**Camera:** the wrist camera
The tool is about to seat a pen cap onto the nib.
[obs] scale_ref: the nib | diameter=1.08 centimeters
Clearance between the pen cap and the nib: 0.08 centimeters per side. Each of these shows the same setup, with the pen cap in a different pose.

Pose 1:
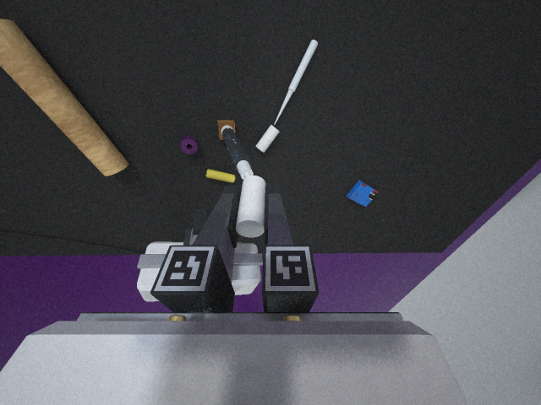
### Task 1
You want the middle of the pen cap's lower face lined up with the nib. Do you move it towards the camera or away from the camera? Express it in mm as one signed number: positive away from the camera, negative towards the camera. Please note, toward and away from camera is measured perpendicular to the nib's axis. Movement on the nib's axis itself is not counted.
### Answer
5

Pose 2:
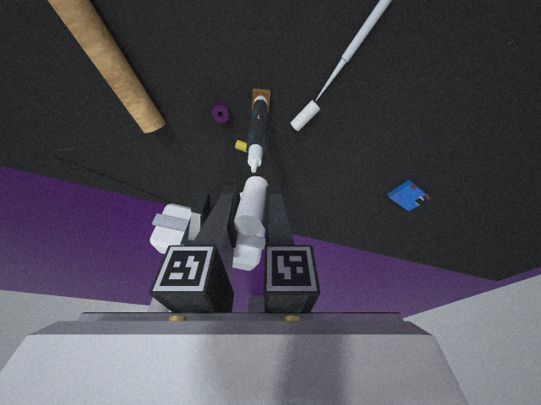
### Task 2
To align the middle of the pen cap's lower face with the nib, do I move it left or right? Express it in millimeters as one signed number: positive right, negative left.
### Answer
-3
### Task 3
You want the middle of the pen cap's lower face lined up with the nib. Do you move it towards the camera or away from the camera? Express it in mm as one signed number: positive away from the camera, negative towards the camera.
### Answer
-4

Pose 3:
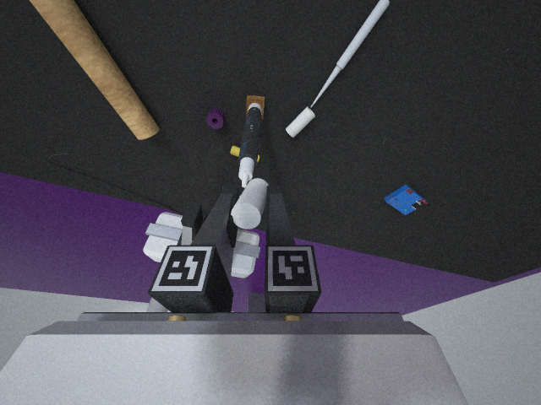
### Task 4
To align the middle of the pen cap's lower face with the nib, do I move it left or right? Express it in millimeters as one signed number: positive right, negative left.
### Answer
-10
